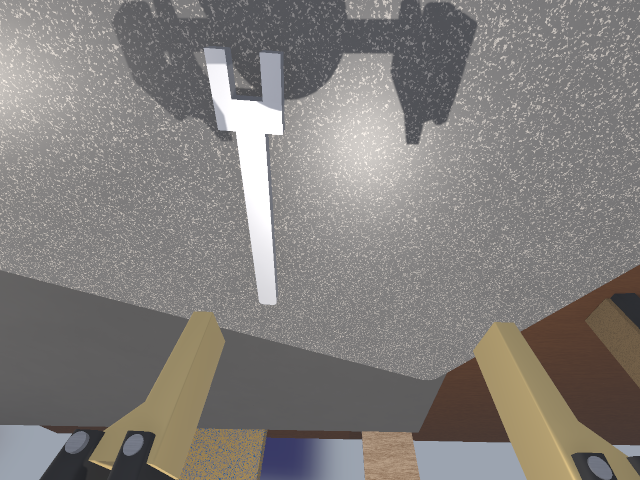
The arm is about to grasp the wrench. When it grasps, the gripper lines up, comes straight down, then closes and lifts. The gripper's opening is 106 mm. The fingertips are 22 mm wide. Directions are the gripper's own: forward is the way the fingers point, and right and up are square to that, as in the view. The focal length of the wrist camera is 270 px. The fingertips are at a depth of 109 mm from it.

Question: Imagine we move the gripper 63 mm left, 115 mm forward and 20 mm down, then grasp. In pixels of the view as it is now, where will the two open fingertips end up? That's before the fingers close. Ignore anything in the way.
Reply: (193, 208) and (328, 212)

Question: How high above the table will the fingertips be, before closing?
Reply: 4 mm

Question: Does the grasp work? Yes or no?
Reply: Yes

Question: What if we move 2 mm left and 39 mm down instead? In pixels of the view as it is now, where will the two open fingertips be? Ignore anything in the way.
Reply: (233, 370) and (446, 379)

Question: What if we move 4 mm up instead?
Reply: (217, 321) and (486, 331)

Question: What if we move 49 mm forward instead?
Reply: (248, 247) and (444, 253)

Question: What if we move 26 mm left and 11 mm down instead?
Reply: (166, 339) and (411, 348)
